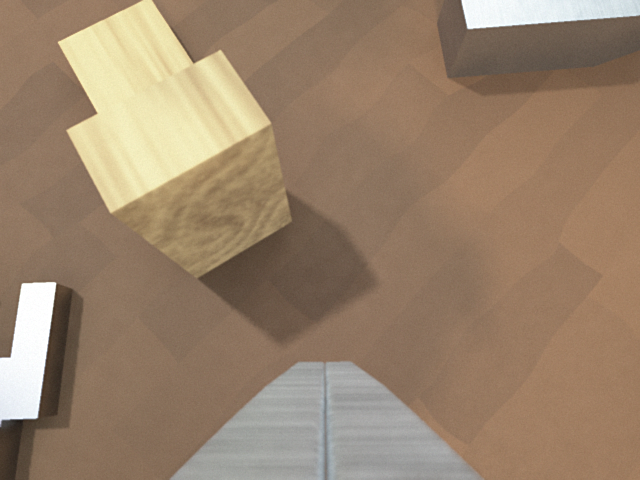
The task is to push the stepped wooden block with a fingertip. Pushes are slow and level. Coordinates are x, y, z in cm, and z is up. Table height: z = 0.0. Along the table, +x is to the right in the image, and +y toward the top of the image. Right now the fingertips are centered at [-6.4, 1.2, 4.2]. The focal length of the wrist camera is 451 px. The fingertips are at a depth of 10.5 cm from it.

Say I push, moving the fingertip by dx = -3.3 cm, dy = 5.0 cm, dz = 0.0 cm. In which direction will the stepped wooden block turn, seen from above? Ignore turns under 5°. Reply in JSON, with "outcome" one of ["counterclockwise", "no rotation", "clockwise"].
{"outcome": "no rotation"}

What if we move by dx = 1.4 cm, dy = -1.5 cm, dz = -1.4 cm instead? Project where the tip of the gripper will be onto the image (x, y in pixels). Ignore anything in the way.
[380, 441]

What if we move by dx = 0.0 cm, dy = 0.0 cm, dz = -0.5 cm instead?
[325, 380]

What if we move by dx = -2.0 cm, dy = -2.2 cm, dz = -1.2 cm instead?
[242, 475]
